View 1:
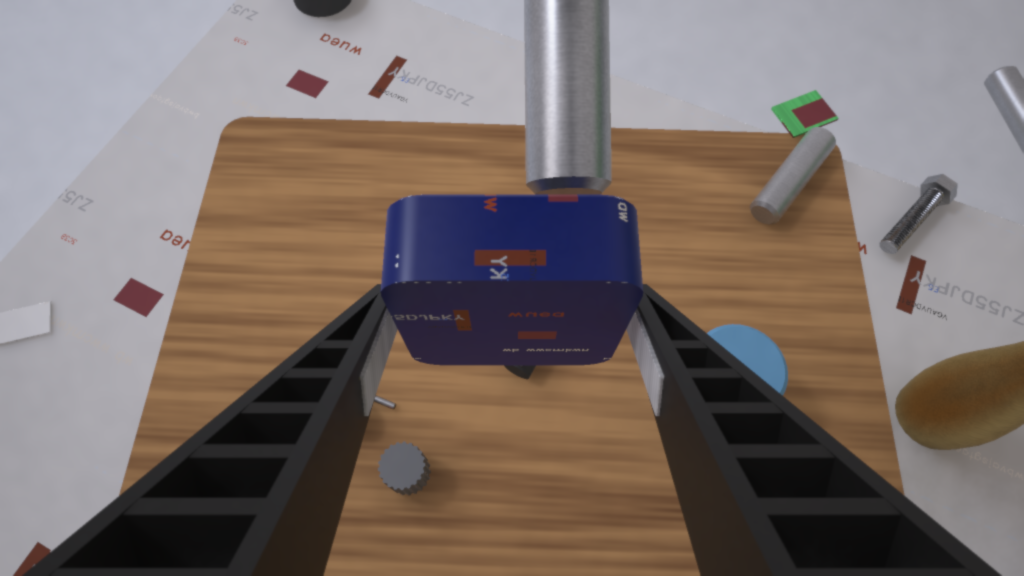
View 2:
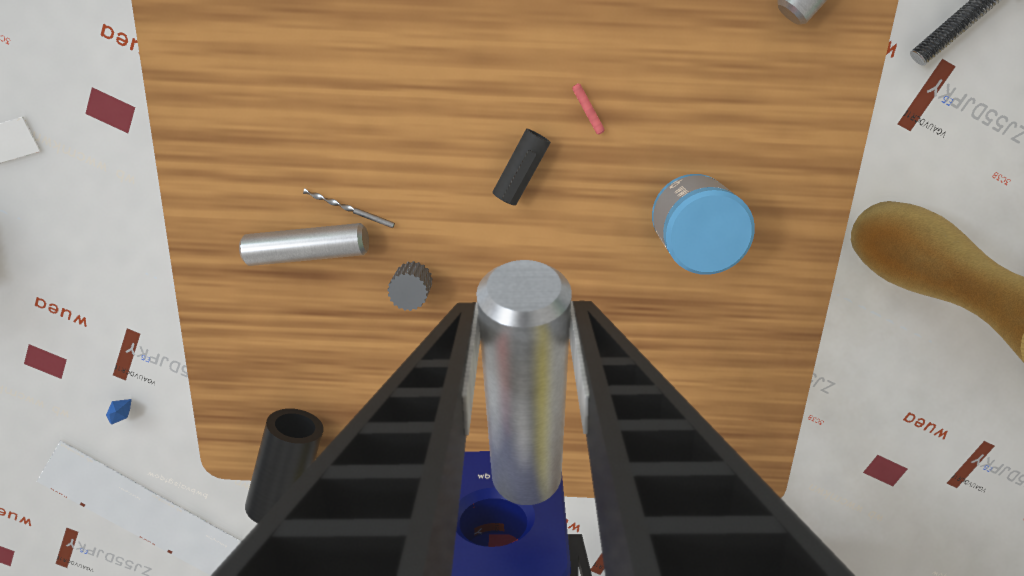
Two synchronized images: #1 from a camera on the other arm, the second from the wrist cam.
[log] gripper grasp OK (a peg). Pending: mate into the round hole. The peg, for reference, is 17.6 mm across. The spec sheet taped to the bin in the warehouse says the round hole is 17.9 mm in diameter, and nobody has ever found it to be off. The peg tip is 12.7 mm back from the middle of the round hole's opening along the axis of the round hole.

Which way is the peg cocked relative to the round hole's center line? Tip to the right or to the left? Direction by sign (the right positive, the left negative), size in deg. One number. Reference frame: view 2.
+1
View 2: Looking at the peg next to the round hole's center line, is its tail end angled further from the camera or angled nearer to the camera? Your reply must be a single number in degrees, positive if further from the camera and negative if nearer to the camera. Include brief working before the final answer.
If it were straight, the peg would be seen about 51° from end-on
It's seen about 30° from end-on
Its tail end leans 51 - 30 = 21° nearer to the camera, so its tip points further from the camera
=> -21
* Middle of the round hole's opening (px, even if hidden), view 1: [526, 249]
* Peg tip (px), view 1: [568, 193]
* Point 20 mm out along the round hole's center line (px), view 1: [525, 163]
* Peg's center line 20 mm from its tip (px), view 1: [567, 96]
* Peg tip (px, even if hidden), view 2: [526, 476]
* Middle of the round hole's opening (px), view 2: [493, 515]
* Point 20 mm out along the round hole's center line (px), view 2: [491, 452]
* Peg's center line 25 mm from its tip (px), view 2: [525, 419]
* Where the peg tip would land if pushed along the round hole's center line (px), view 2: [526, 516]
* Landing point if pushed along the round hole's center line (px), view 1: [570, 249]
